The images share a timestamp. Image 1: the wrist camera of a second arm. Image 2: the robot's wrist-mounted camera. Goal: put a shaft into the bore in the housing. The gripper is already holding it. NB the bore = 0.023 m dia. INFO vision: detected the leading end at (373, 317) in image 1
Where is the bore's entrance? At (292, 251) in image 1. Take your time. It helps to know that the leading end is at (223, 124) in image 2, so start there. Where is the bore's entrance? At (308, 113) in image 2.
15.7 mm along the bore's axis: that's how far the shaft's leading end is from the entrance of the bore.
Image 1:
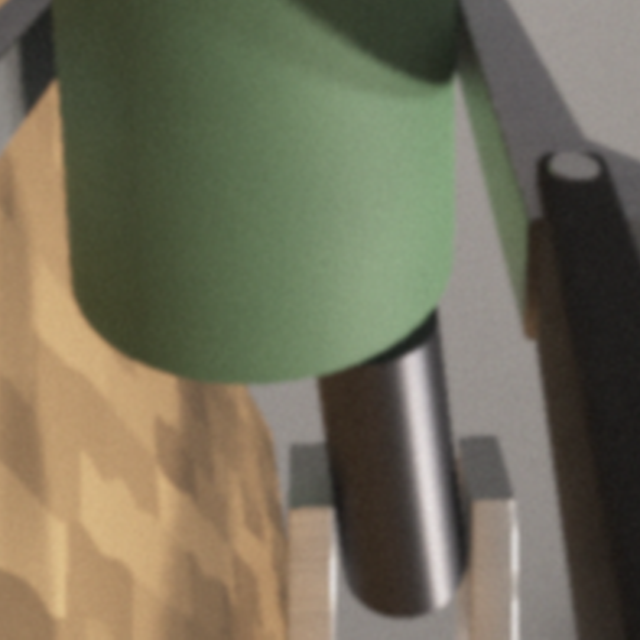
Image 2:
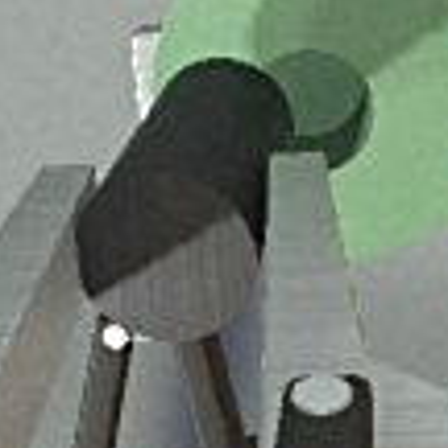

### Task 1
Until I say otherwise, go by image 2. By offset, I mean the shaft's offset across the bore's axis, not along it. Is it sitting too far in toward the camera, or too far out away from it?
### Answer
Too far in toward the camera
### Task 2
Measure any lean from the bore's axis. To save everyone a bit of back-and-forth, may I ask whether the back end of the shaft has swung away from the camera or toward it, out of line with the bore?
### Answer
Away
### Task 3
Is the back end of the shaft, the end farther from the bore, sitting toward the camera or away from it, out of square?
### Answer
Away from it
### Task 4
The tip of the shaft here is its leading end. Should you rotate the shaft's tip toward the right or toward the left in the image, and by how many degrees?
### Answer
Toward the left, 6°
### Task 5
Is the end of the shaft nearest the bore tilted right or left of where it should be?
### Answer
right
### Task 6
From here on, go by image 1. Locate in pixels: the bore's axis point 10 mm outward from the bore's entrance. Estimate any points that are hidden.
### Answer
(293, 306)
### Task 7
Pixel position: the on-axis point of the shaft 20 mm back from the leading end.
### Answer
(387, 423)
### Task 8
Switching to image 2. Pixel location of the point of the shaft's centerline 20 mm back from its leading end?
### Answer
(201, 173)
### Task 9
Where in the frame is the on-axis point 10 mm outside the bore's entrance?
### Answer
(309, 130)
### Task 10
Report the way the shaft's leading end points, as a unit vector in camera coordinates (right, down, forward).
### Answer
[0.13, -0.27, 0.95]
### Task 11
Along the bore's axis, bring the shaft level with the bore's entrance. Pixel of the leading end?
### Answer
(228, 97)
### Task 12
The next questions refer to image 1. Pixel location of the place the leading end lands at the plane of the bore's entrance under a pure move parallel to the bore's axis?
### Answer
(373, 234)
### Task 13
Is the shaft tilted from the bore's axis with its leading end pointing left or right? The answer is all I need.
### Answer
left
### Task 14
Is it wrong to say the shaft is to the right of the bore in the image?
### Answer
No
